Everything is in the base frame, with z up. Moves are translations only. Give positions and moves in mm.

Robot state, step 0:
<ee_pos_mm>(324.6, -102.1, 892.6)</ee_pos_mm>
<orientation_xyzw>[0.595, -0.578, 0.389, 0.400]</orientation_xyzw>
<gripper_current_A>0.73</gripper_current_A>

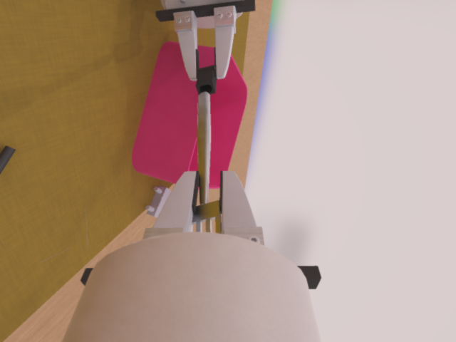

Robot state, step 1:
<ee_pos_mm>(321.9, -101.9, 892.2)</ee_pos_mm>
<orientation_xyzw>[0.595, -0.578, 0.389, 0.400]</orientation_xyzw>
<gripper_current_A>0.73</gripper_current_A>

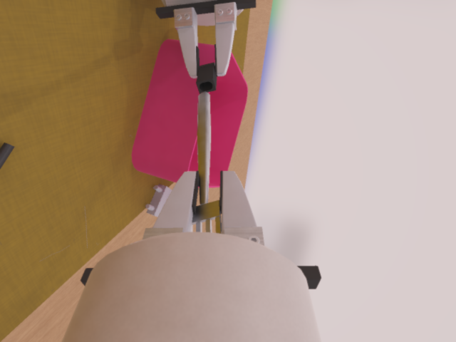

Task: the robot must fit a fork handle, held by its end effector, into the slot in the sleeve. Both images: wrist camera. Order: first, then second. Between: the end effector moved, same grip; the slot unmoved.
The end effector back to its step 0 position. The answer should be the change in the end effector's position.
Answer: (2.7, -0.2, 0.4)

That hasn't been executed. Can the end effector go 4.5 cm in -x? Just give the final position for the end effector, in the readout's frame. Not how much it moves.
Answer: (276.9, -101.9, 892.2)
